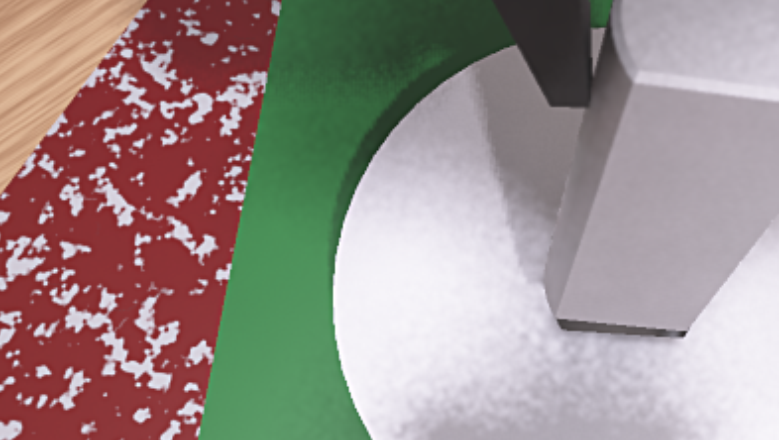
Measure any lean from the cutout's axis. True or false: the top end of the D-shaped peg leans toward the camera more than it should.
False
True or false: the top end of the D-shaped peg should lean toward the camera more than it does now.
True
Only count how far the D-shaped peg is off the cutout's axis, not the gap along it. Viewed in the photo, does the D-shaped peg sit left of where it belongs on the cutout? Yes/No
Yes
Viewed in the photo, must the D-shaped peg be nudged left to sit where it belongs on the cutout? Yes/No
No
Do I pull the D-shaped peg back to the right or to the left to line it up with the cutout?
right
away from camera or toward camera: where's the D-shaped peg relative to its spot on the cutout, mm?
toward camera, 3.7 mm
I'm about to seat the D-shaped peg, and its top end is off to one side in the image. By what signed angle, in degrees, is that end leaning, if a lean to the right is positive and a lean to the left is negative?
3°
